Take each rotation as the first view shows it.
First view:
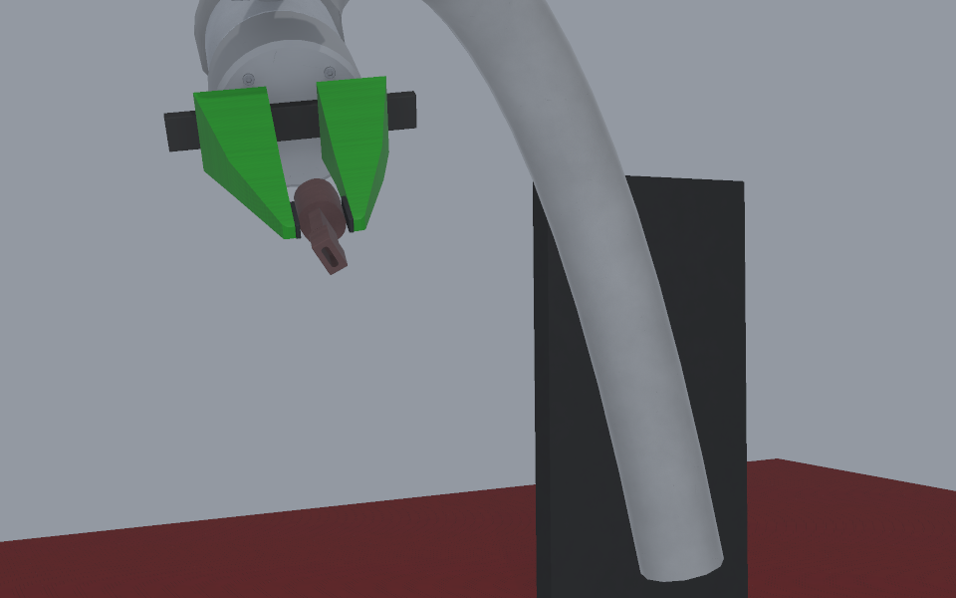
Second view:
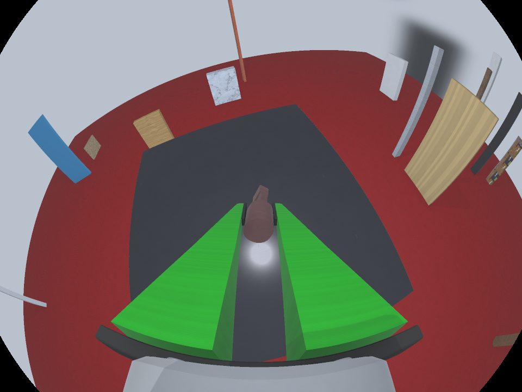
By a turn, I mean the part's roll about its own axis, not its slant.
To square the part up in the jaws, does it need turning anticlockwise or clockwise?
clockwise

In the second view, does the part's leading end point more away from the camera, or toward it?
away
